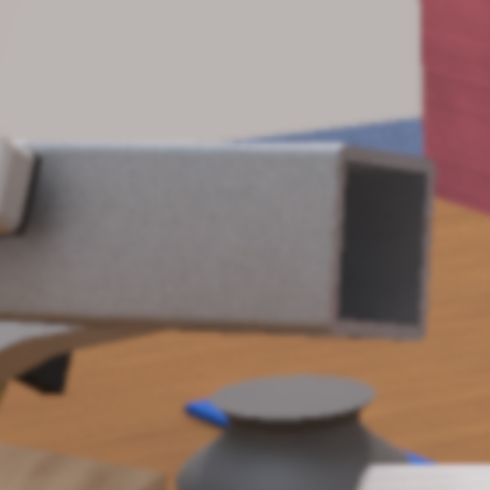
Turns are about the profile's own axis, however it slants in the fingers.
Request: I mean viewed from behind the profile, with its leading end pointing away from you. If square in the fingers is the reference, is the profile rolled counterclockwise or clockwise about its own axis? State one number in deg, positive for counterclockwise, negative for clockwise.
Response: -17.0
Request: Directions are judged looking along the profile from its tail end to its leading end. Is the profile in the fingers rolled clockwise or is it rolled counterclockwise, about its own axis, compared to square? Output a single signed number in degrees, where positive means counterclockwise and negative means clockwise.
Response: -17.0
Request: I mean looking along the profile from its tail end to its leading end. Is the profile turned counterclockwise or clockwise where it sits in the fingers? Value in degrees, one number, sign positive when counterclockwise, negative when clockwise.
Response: -17.0
